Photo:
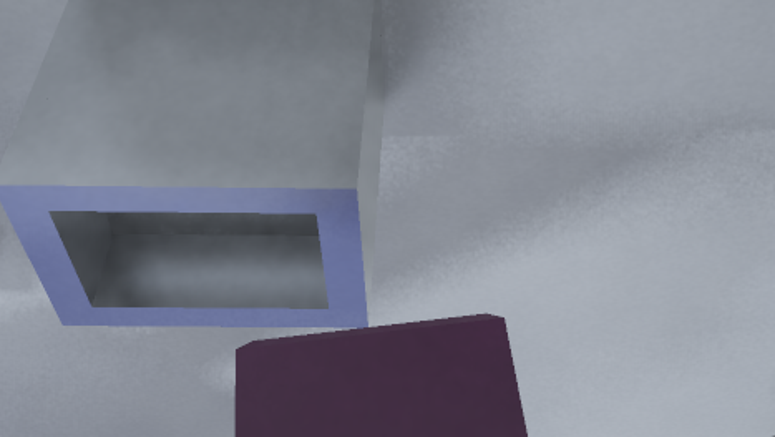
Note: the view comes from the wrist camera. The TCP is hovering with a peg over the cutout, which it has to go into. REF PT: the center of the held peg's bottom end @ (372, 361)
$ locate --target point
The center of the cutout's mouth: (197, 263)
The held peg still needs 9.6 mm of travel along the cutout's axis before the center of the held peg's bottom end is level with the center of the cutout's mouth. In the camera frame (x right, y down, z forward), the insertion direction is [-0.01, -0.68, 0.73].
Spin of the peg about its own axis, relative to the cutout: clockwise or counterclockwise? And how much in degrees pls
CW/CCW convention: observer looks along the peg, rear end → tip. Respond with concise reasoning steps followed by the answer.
Across its tip, its midline runs from (259, 375) to (482, 348)
Matched to the cutout, that would run from (259, 376) to (482, 346)
So it's rolled about 1° clockwise
So: 1° clockwise

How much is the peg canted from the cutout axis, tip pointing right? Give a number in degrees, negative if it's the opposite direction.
-8

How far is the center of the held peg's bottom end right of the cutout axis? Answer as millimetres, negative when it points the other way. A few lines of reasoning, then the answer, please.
Tip at (372, 361), cutout at (197, 263)
Gap along the axis ≈ 9.6 mm
Pushed straight in, it lands at (381, 236)
Its miss has a component of 177.9 px right
Scale that way ≈ 13.56 px/mm
Offset = 177.9 / 13.56 = 13.1 mm
So: 13.1

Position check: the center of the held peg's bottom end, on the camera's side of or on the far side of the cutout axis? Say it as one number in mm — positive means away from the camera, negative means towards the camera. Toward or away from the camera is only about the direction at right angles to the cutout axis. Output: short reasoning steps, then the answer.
Tip at (372, 361), cutout at (197, 263)
Gap along the axis ≈ 9.6 mm
Pushed straight in, it lands at (381, 236)
Its miss has a component of 45.7 px towards the camera
Scale that way ≈ 7.31 px/mm
Offset = 45.7 / 7.31 = 6.3 mm
So: -6.3

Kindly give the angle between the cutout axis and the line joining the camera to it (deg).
60
